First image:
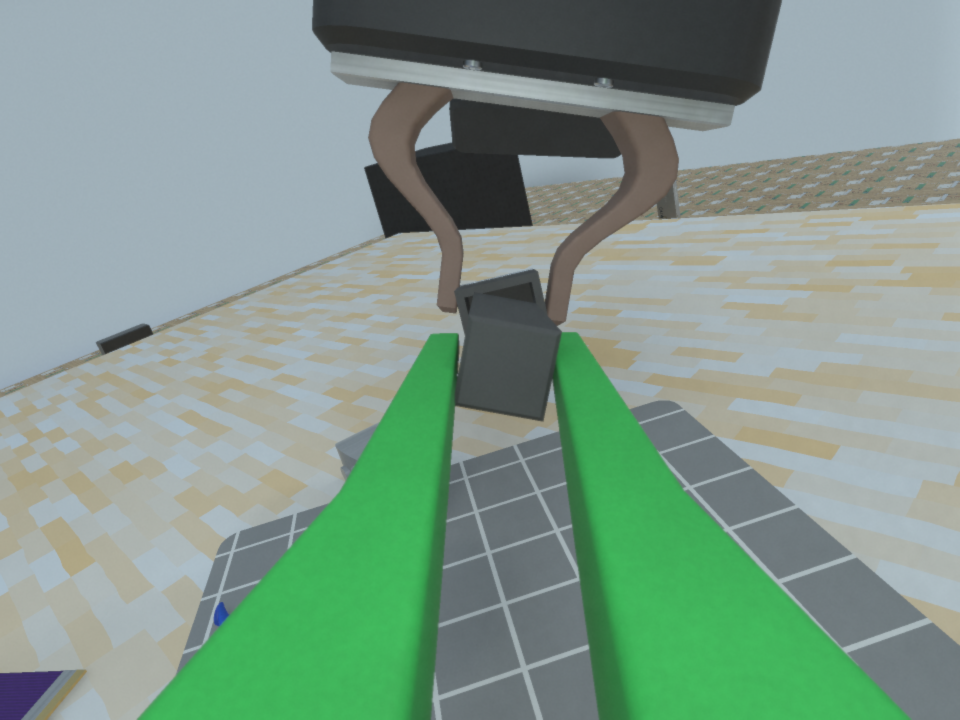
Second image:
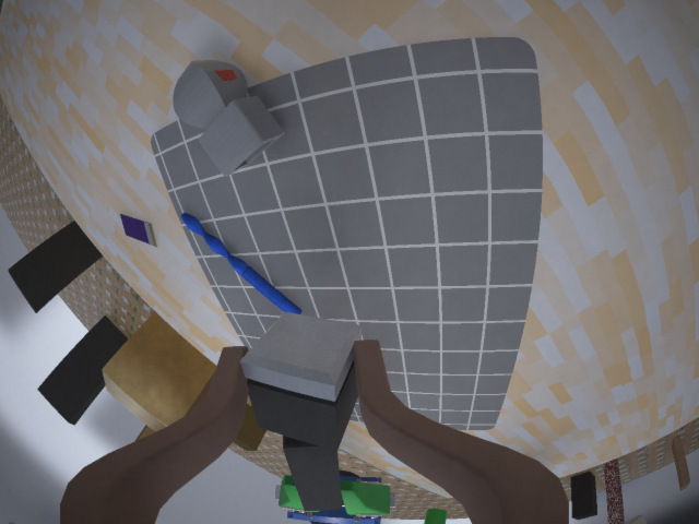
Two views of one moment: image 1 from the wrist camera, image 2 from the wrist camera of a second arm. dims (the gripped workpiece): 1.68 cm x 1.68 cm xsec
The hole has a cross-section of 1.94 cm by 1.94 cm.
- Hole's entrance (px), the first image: [505, 323]
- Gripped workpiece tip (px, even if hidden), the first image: [499, 328]
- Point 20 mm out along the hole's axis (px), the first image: [506, 333]
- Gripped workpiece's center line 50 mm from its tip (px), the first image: [505, 361]
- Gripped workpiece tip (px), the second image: [308, 424]
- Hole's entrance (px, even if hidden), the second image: [311, 410]
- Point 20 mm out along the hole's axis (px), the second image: [316, 445]
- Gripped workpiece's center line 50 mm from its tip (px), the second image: [320, 488]
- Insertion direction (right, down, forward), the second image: [0.00, -0.93, -0.37]
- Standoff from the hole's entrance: 8.3 mm
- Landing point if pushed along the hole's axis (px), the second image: [306, 408]
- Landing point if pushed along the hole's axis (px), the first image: [499, 324]

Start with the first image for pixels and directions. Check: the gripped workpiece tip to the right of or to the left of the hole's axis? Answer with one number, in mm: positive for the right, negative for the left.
-1.8

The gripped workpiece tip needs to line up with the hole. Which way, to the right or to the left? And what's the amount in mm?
Right, 1.8 mm

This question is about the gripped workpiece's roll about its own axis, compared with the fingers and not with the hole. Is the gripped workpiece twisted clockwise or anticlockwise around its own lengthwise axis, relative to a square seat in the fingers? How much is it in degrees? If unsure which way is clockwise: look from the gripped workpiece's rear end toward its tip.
Clockwise, 11.1°

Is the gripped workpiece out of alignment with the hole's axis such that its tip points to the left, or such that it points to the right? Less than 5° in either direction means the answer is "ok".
ok

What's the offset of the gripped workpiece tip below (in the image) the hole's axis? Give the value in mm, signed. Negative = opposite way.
0.3

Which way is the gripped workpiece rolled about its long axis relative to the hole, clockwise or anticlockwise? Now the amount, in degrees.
Clockwise, 23.6°
